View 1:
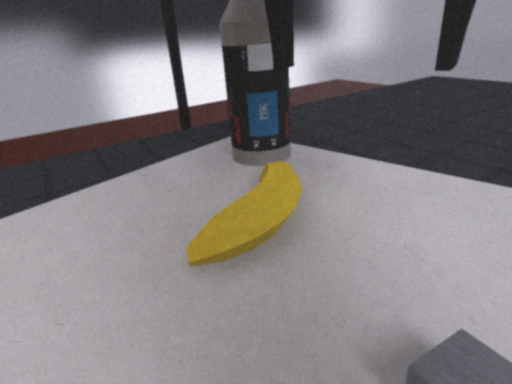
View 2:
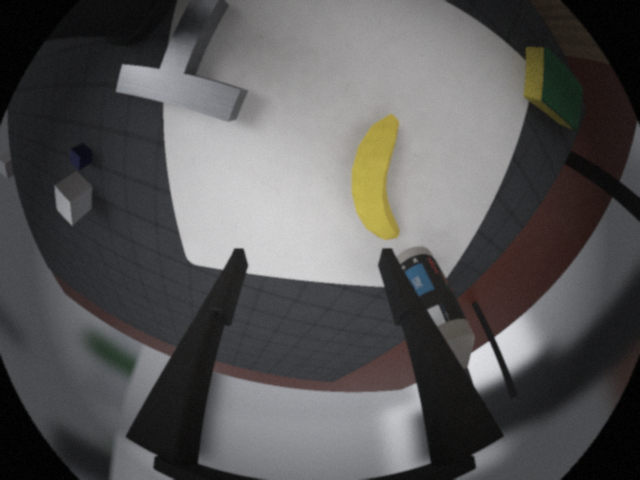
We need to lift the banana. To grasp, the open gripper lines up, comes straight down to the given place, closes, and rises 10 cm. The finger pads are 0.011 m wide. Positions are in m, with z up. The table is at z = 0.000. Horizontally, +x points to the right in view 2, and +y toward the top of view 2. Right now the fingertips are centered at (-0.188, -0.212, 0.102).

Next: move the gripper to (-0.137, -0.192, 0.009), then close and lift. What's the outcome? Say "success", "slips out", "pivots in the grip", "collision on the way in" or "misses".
success

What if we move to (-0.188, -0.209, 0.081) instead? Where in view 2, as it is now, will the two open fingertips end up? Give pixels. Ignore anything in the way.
(253, 232) and (372, 232)

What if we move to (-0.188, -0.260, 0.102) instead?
(262, 305) and (366, 305)

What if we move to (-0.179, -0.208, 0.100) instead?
(261, 250) and (394, 250)

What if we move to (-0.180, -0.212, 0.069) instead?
(270, 225) and (379, 225)
